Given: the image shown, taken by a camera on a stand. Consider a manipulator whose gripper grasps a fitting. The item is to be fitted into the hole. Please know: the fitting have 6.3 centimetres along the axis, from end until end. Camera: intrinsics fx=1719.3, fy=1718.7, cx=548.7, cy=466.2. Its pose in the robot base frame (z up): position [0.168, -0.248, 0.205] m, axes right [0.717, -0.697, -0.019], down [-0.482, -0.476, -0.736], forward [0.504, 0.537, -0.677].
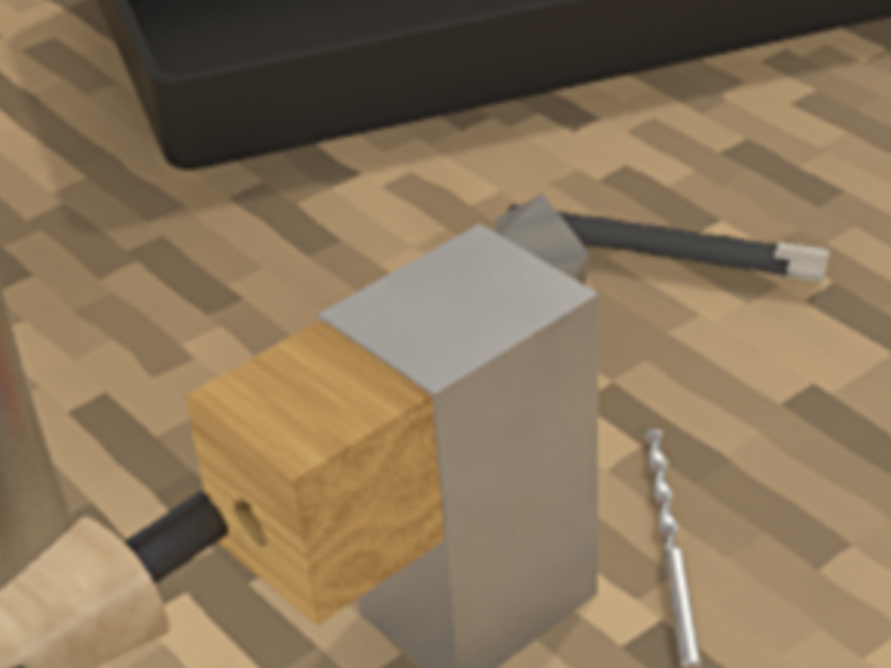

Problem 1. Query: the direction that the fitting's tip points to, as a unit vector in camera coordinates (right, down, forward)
[0.71, -0.52, 0.48]
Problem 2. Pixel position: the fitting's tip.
x=215, y=515
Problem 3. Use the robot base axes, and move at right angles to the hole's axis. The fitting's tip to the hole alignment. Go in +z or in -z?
-z
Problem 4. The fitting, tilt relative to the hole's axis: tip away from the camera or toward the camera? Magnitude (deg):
Toward, 1.5°
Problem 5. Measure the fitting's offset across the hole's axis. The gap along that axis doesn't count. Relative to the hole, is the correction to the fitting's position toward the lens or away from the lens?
Away from the lens
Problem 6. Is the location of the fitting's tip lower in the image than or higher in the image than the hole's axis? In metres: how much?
Higher, 0.0035 m
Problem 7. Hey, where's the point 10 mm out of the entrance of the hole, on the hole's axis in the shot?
x=187, y=563
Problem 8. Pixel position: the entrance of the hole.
x=249, y=525
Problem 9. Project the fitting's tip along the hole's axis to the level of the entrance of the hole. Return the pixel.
x=243, y=498
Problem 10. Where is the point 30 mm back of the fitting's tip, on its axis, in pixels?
x=19, y=646
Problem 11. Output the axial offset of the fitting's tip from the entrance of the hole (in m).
0.0047 m
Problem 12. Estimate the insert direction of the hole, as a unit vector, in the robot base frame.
[1.00, 0.00, 0.00]
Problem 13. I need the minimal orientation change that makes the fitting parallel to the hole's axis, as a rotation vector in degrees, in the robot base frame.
[0, 3, -1]
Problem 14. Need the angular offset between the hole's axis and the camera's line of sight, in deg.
69.1°
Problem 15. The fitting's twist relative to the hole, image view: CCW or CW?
CCW
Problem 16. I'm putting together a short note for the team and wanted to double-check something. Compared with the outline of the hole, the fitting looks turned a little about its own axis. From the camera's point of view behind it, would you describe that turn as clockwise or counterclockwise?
Counterclockwise
